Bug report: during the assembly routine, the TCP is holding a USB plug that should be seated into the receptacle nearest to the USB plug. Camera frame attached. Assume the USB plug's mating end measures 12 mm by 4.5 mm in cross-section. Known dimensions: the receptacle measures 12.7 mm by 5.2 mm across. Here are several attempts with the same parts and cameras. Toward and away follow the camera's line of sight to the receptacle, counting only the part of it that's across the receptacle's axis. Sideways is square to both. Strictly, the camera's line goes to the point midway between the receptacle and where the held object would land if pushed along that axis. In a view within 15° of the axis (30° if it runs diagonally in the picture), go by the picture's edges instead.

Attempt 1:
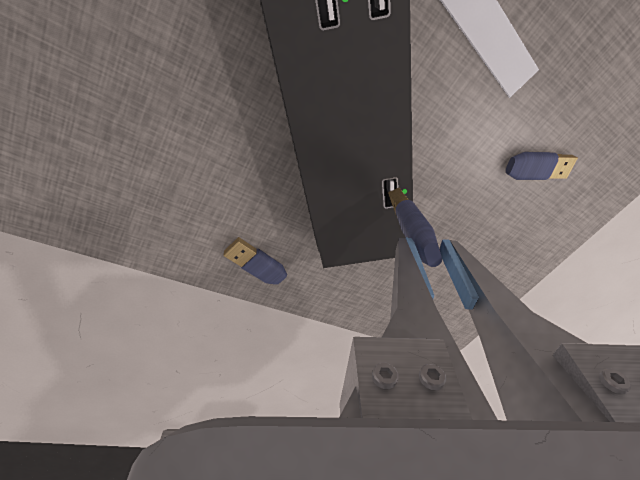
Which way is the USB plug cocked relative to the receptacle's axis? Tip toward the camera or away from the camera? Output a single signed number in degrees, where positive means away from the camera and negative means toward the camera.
4
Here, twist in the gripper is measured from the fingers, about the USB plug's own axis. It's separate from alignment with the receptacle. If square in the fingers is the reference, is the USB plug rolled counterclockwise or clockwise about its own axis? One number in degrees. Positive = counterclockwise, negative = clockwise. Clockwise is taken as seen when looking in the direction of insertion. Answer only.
27
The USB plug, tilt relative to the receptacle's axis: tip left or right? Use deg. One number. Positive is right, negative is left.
-7
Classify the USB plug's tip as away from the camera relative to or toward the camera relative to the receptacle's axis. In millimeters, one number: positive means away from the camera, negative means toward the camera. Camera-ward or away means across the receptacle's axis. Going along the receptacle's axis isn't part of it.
-0.6
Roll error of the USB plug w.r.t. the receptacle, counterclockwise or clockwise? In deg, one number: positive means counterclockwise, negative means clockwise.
13
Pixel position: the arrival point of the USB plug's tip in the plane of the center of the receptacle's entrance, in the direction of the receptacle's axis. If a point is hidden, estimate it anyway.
[393, 190]
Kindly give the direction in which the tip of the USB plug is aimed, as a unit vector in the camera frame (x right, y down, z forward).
[-0.10, -0.52, 0.85]

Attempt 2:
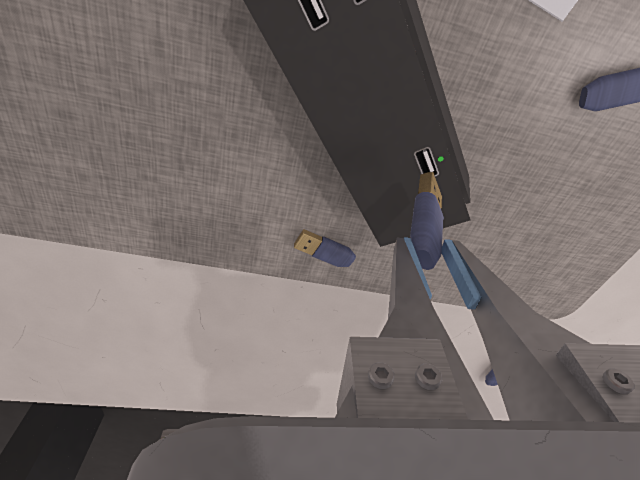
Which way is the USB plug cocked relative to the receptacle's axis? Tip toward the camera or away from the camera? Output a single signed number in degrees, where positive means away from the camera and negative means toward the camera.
-2
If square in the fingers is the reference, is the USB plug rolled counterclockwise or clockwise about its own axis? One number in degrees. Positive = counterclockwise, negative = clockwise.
33
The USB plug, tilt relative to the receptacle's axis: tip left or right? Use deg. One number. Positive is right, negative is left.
10
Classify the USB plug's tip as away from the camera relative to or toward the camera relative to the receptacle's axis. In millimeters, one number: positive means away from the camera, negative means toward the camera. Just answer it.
0.0
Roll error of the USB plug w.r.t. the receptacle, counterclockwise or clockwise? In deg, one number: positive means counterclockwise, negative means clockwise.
-1
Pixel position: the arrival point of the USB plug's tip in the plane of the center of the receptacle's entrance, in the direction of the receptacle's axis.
[426, 163]
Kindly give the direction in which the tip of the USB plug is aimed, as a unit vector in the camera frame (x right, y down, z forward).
[0.26, -0.72, 0.64]

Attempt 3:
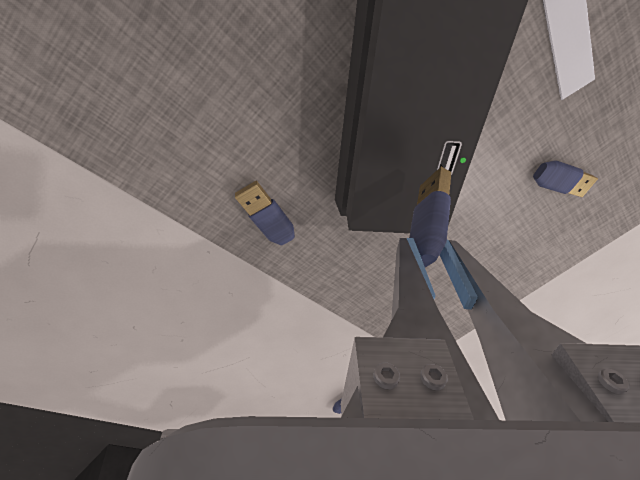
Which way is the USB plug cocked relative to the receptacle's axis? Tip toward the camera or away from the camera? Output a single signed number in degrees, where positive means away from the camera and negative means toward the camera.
-3
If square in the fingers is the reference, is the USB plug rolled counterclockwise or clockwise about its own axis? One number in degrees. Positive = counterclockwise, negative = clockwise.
-18
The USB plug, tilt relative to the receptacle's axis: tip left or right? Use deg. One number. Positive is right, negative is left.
25
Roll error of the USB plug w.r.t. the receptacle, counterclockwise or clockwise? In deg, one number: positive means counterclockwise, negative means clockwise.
-21
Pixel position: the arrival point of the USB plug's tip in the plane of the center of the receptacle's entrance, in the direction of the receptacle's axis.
[427, 166]
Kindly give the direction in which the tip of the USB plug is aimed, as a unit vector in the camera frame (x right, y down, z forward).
[0.28, -0.79, 0.55]

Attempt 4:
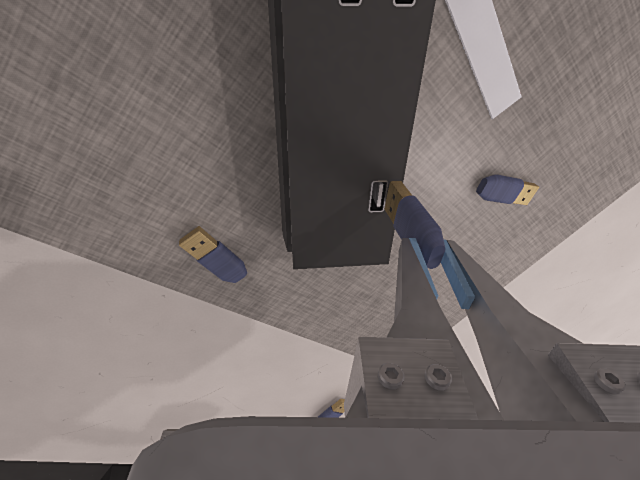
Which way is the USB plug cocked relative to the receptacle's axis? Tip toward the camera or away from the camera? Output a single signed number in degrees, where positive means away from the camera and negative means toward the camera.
-4
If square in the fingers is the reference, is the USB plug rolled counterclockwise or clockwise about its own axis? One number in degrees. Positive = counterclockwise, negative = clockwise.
0
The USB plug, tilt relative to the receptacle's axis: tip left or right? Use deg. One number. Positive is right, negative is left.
-5
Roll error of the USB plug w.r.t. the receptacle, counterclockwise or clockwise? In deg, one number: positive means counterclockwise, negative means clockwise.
-3
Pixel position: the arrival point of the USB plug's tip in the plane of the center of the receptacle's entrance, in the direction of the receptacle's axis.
[390, 191]
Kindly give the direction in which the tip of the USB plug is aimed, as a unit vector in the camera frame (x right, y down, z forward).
[-0.20, -0.61, 0.76]

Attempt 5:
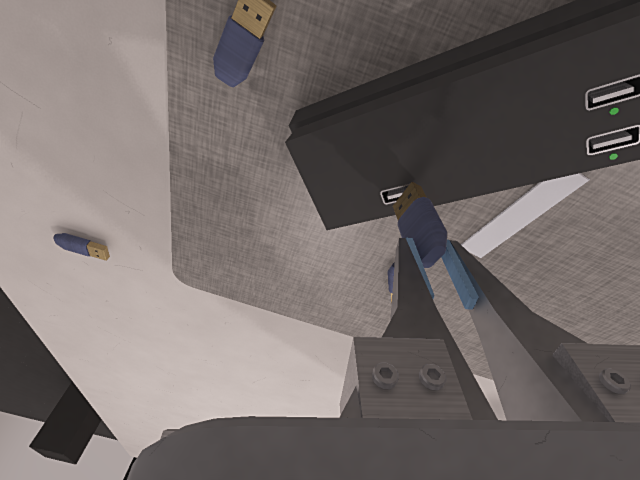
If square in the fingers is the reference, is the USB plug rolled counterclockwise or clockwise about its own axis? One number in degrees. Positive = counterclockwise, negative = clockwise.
-25
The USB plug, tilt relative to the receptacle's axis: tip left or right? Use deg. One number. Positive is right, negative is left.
-14
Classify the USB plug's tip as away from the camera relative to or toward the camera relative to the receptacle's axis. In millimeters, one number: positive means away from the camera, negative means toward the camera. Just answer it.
-1.2
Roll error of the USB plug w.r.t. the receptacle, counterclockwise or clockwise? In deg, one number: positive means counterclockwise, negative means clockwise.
37
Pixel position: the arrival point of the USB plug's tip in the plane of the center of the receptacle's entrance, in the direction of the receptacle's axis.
[406, 191]
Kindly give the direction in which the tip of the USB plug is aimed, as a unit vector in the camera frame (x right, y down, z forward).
[-0.02, -0.60, 0.80]
